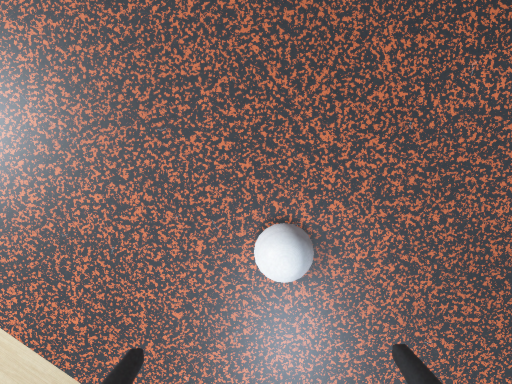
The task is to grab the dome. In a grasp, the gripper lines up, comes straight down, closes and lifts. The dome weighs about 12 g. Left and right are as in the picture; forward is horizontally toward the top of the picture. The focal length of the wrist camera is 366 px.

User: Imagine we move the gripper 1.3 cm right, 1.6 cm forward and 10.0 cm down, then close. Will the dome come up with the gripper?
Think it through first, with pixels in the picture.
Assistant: Open fingertips: (208, 244) and (362, 241)
Their height above the table: 1.3 cm
Way in: clear.
The fingers overlap it by 0.7 cm from their tips.
They meet a corner or a slope.
That's too steep for friction to hold.
Answer: No
